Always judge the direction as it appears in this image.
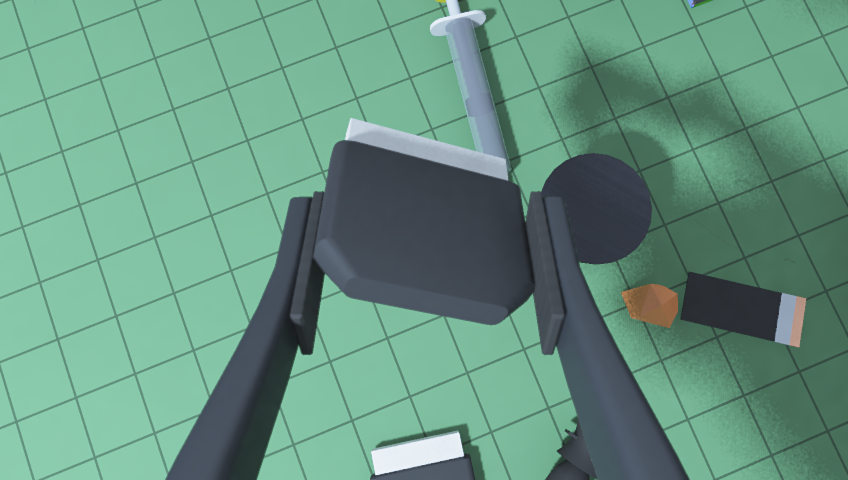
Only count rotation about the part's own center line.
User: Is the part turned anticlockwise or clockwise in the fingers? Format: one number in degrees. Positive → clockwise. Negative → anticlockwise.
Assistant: 18
